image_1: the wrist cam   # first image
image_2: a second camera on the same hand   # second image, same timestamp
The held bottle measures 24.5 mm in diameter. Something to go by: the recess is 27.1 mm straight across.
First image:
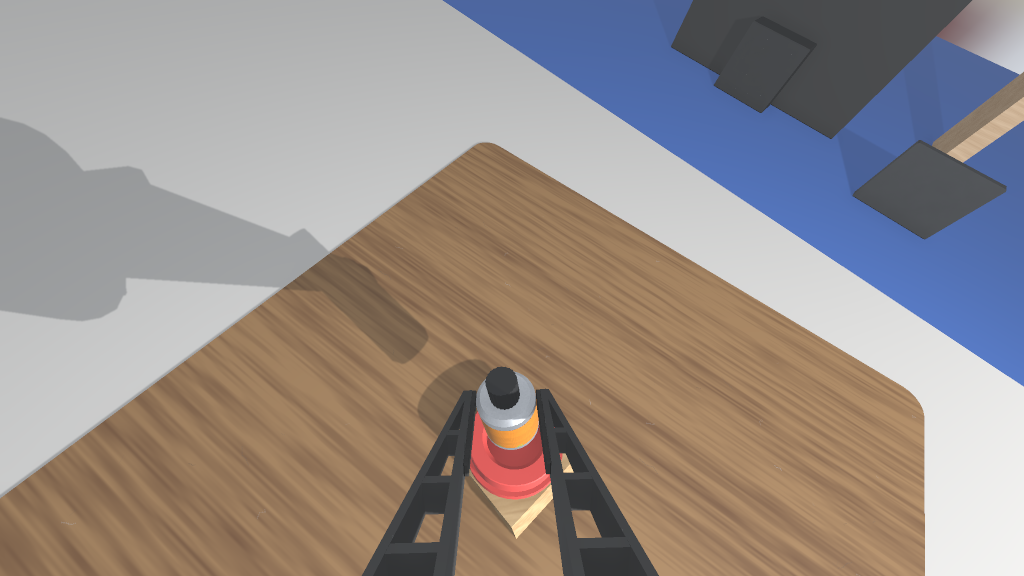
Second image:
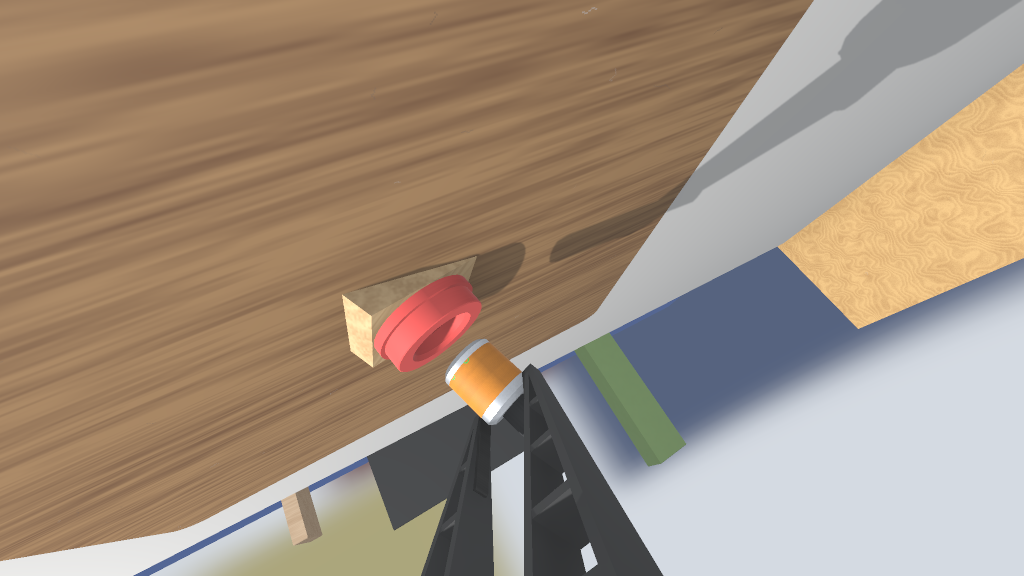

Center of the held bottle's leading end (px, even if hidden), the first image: (512, 424)
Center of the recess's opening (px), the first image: (514, 435)
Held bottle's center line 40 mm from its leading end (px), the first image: (501, 381)
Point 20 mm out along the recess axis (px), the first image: (514, 418)
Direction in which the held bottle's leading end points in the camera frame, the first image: [0.10, 0.67, 0.74]
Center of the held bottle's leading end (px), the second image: (463, 357)
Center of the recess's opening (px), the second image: (442, 337)
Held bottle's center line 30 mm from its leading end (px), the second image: (515, 407)
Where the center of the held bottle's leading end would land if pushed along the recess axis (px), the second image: (444, 335)
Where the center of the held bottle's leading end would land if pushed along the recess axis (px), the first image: (512, 434)
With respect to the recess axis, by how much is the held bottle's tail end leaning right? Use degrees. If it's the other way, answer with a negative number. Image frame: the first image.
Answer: -6
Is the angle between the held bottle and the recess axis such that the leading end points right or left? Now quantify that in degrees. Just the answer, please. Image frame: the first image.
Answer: Right, 6 deg
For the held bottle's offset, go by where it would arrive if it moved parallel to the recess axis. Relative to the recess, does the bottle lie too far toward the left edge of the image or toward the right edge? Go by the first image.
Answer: It lies too far toward the left edge.
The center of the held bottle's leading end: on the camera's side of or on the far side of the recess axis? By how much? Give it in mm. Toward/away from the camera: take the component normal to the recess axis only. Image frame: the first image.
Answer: Far side, 0.4 mm
